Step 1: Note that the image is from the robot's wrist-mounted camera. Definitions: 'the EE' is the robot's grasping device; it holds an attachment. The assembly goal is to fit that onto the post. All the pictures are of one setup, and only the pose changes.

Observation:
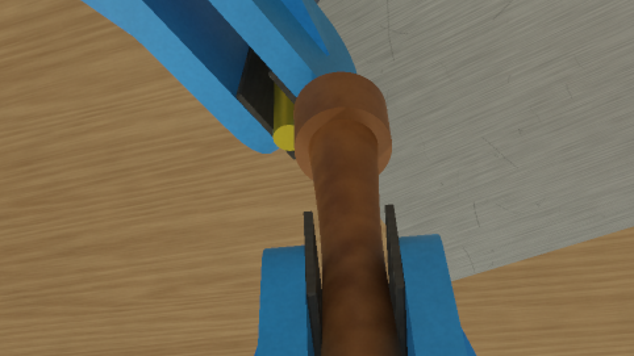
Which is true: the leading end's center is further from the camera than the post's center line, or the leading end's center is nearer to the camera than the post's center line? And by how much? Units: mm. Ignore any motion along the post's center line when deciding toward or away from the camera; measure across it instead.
6.6 mm nearer
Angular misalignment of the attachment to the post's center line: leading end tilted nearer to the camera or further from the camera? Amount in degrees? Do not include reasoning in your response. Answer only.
7° further

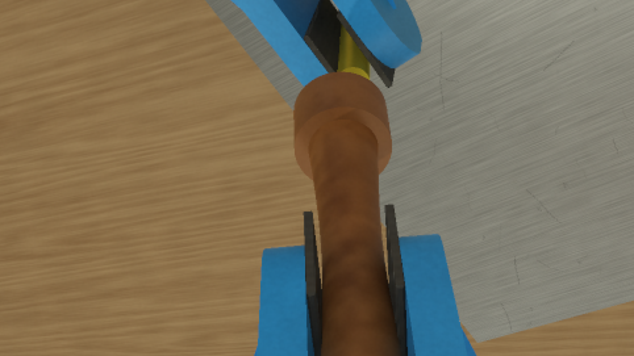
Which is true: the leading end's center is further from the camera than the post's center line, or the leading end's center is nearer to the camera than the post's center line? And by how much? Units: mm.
1.2 mm nearer
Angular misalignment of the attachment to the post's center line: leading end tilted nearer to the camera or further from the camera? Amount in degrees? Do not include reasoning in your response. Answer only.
1° further

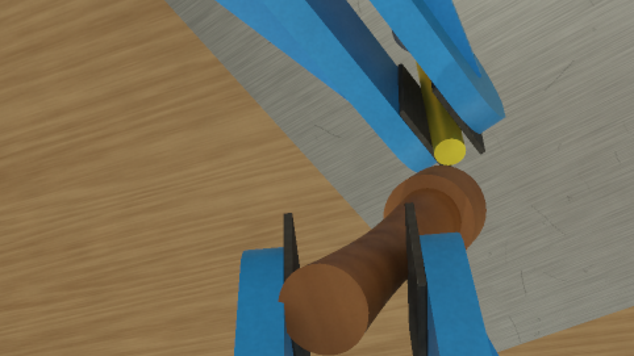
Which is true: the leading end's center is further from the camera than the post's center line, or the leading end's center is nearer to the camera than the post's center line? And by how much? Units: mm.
2.2 mm further
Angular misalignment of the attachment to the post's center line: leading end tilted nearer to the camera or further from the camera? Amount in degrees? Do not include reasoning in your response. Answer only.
32° further

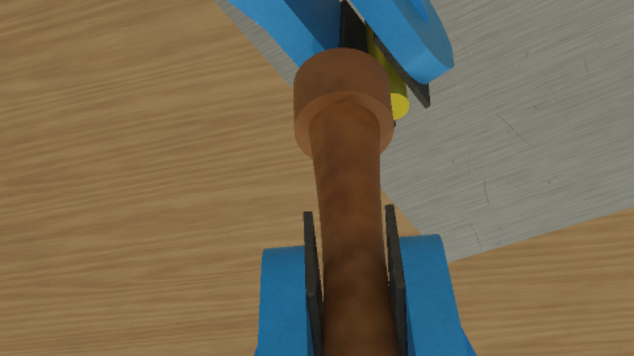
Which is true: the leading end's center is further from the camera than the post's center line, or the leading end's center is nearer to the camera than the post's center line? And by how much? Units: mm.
6.6 mm nearer
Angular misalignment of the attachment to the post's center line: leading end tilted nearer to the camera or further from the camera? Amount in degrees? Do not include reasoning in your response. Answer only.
0°

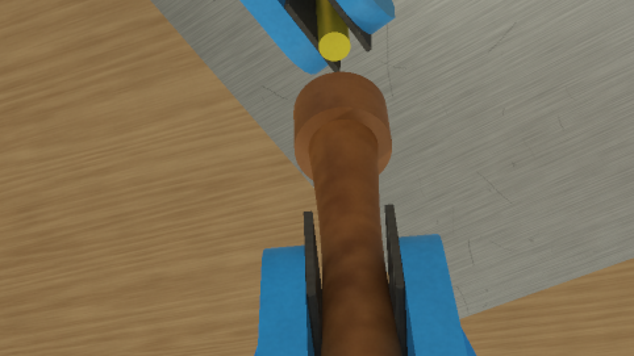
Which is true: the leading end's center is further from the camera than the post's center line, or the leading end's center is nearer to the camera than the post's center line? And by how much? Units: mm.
0.0 mm
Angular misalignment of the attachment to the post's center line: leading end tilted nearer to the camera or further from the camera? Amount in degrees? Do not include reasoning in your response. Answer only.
0°

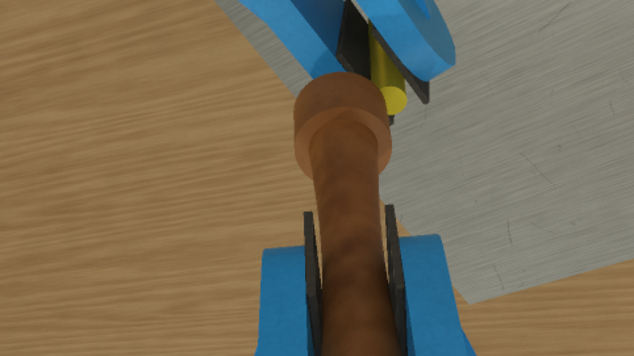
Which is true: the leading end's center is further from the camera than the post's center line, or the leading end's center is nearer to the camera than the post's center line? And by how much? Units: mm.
1.1 mm further
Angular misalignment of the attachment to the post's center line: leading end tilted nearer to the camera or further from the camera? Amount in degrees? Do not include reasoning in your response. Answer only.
4° further

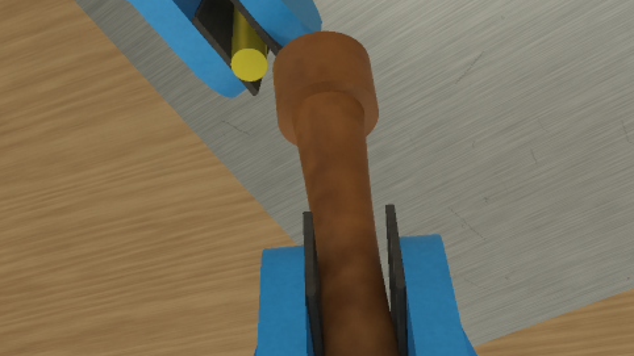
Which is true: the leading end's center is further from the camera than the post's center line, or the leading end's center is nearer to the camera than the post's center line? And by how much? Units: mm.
1.4 mm nearer
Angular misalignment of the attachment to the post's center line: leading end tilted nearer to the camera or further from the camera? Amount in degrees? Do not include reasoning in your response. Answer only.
16° nearer

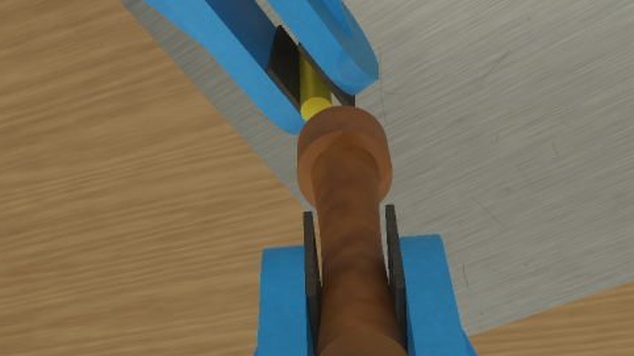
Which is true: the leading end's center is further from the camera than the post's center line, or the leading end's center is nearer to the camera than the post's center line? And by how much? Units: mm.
0.0 mm
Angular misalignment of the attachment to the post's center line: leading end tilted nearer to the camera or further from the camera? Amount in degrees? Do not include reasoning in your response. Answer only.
10° further
